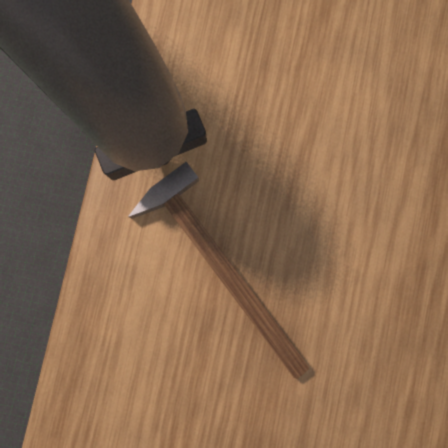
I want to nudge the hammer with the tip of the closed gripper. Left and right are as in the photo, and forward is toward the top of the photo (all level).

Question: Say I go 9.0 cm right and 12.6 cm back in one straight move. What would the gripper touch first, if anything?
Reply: The hammer
